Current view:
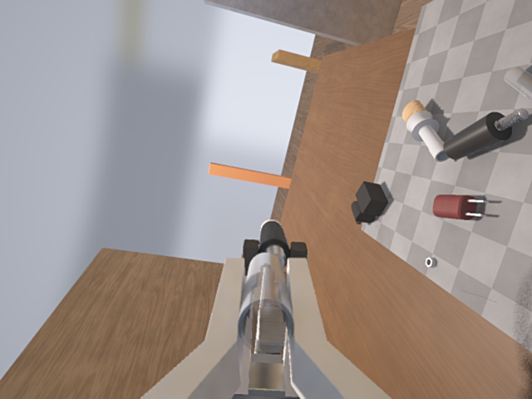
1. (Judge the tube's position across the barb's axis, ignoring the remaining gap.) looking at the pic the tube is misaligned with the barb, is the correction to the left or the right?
to the right
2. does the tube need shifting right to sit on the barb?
yes
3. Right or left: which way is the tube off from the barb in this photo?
It's off to the left.
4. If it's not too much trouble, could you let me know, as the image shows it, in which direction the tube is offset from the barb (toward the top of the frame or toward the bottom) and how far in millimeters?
Toward the top of the frame, 3.9 mm
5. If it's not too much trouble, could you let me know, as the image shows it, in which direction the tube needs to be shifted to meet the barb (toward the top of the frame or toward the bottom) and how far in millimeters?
Toward the bottom of the frame, 3.9 mm
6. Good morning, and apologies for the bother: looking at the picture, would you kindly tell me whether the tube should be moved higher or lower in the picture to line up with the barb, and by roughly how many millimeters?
Lower, by 3.9 mm
